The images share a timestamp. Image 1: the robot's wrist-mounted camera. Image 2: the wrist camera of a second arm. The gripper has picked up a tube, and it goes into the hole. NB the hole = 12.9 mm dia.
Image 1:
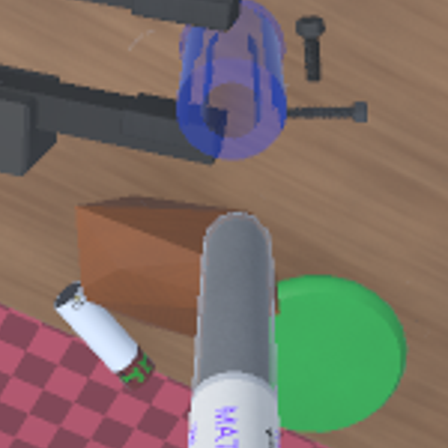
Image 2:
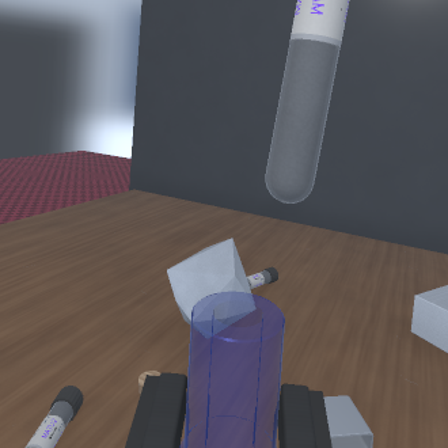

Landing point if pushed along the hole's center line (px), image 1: [237, 154]
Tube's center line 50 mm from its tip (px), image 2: [321, 6]
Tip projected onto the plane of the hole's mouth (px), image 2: [277, 311]
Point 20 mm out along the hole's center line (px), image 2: [243, 236]
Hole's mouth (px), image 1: [231, 110]
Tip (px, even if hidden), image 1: [237, 226]
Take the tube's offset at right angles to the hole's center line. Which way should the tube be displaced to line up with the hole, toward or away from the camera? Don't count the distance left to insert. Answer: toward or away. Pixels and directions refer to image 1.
toward
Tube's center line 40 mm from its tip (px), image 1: [234, 401]
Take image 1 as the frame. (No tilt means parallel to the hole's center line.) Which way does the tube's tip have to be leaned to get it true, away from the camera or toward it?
Away
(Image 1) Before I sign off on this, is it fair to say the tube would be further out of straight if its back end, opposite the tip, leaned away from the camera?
Yes
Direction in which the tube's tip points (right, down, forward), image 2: [-0.17, 0.98, 0.07]
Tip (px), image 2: [285, 201]
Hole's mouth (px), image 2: [238, 313]
